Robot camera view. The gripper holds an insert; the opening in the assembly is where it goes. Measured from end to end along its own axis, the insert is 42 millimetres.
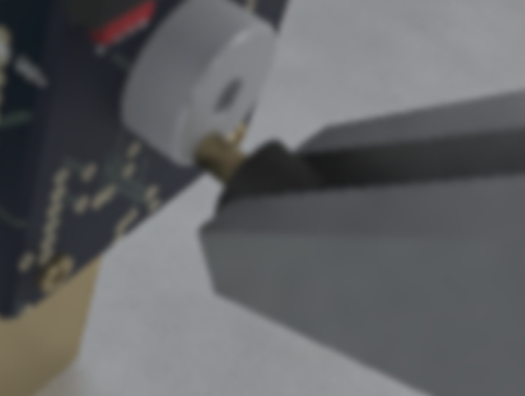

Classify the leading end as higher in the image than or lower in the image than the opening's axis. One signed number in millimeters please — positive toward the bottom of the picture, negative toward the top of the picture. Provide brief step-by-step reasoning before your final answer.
Leading end at (205, 146), opening at (228, 97)
Gap along the axis ≈ 0.7 mm
Pushed straight in, it lands at (199, 142)
Its miss has a component of 53.6 px toward the bottom of the picture
Scale that way ≈ 10.97 px/mm
Offset = 53.6 / 10.97 = 4.9 mm
Answer: +4.9
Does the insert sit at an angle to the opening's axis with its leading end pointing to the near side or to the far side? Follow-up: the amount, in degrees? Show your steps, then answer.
If it were straight, the insert would be seen about 71° from end-on
It's seen about 67° from end-on
Its back end leans 71 - 67 = 4° to the near side, so its leading end points to the far side
Answer: Far side, 4 degrees
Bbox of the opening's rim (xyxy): [214, 77, 242, 116]
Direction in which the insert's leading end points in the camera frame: [-0.69, -0.52, 0.51]
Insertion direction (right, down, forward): [-0.75, -0.50, 0.44]
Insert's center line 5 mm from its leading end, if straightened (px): (249, 177)
